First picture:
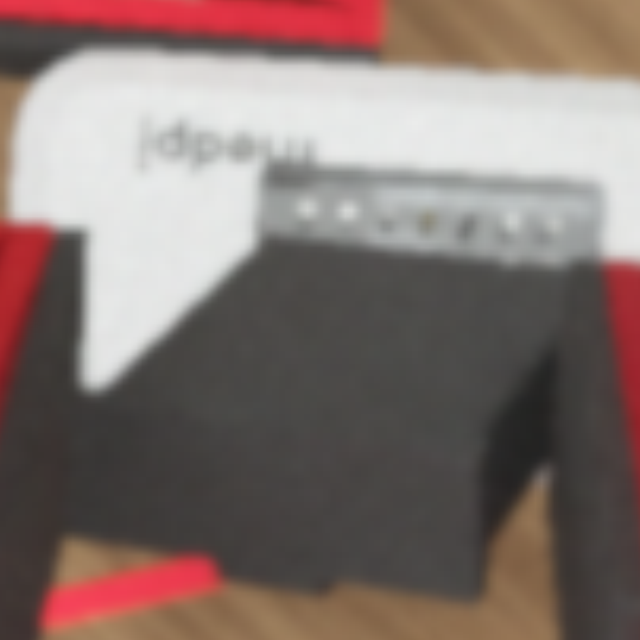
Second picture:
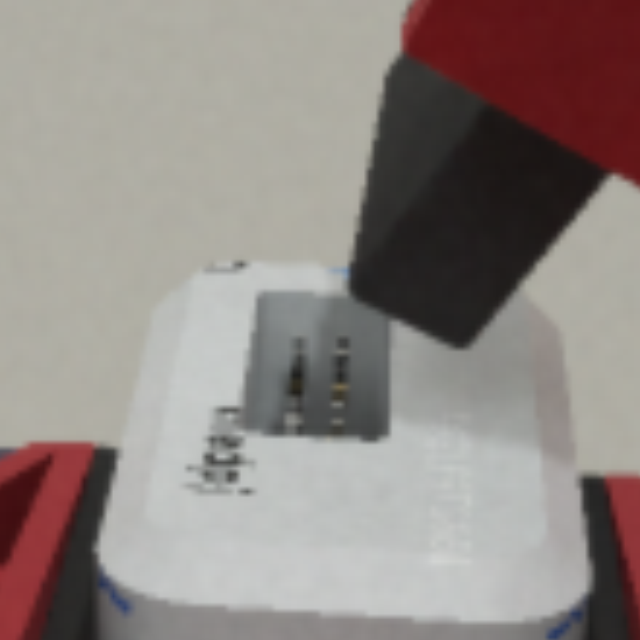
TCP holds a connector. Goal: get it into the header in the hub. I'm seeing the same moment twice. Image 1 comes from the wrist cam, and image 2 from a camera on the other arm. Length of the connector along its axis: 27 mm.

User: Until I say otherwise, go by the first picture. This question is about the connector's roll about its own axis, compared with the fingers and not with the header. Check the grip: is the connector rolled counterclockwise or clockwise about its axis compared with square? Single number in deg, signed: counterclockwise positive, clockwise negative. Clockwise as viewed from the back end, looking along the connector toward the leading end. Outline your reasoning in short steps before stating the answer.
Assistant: Across its leading end, its midline runs from (263, 289) to (607, 330)
Square in the fingers, that would run from (263, 276) to (606, 344)
So it's rolled about 5° counterclockwise
Answer: +5
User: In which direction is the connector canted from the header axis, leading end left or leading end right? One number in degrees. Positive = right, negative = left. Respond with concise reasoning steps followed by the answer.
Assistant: Leading end at (431, 309)
20 mm back along its center line: (309, 448)
If it were straight, that would be at (448, 279)
The difference has a component of 138.6 px left
At about 19.79 px/mm, that's 138.6 / 19.79 = 7.0 mm
Its back end leans asin(7.0 / 20) = 20° that way, so its leading end points right
Answer: +20
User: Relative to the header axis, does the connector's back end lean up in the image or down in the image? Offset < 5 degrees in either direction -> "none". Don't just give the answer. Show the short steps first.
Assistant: Leading end at (431, 309)
20 mm back along its center line: (309, 448)
If it were straight, that would be at (448, 279)
The difference has a component of 164.1 px down in the image
At about 19.49 px/mm, that's 164.1 / 19.49 = 8.4 mm
Its back end leans asin(8.4 / 20) = 25° that way, so its leading end points up in the image
Answer: Down
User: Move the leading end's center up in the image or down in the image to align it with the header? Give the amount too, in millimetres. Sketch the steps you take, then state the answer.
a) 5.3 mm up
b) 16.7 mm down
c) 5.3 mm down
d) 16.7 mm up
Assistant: Leading end at (431, 309), header at (429, 234)
Gap along the axis ≈ 9.5 mm
Pushed straight in, it lands at (424, 321)
Its miss has a component of 86.3 px down in the image
Scale that way ≈ 16.33 px/mm
Offset = 86.3 / 16.33 = 5.3 mm
Answer: a
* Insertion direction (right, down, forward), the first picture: [0.07, 0.08, 0.99]
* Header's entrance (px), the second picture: (319, 360)
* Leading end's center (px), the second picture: (423, 207)
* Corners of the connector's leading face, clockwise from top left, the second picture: (385, 69), (496, 127), (465, 358), (342, 296)
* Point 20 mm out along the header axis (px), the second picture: (337, 17)
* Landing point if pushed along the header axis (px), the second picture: (412, 365)
